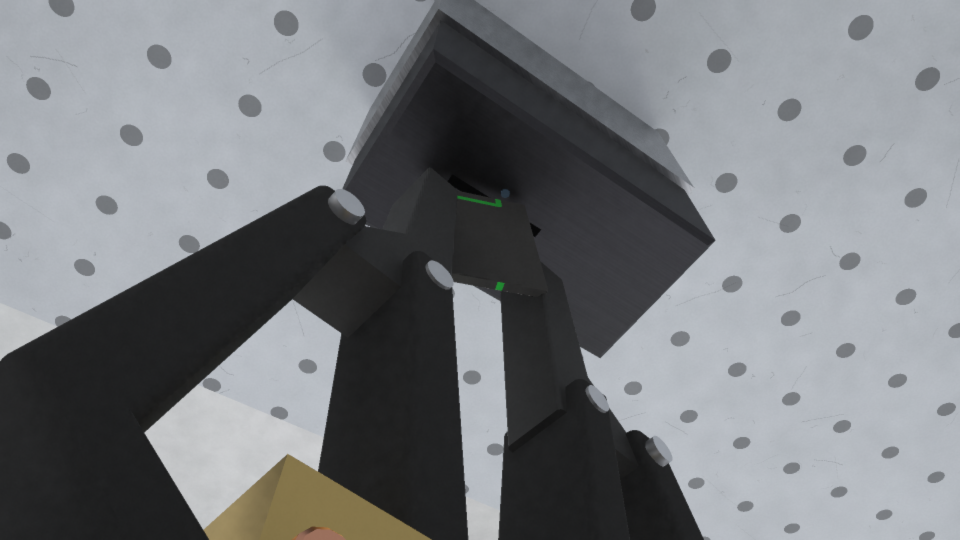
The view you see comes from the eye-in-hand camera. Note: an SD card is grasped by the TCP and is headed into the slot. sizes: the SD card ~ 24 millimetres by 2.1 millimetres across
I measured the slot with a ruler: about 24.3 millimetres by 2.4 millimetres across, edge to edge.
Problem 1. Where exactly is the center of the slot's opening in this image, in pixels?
[494, 206]
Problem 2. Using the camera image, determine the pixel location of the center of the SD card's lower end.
[470, 197]
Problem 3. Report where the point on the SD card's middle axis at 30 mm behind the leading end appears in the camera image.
[482, 276]
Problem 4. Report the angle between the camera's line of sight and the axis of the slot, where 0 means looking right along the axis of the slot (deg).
26°
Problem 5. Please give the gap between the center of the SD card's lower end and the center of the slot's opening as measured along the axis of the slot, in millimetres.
3.4 mm
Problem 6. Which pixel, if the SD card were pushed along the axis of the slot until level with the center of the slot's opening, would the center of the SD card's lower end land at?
[471, 191]
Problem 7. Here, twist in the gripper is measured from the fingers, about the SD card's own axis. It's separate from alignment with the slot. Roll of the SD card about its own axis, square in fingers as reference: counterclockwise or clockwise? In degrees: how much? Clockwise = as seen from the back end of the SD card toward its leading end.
Counterclockwise, 28°
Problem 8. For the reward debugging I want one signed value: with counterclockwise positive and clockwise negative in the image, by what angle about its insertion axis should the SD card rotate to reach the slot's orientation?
-18°
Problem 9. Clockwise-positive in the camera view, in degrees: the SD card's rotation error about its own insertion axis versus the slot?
-18°
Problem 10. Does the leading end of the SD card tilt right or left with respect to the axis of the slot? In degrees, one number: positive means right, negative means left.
-5
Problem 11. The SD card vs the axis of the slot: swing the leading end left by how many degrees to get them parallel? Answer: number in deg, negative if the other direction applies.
-5
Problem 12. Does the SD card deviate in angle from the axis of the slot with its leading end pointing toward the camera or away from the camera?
Toward
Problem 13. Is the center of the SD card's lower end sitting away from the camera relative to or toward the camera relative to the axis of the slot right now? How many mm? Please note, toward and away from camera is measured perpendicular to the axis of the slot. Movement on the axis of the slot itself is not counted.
Toward, 3.8 mm
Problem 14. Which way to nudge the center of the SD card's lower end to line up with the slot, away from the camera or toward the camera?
Away
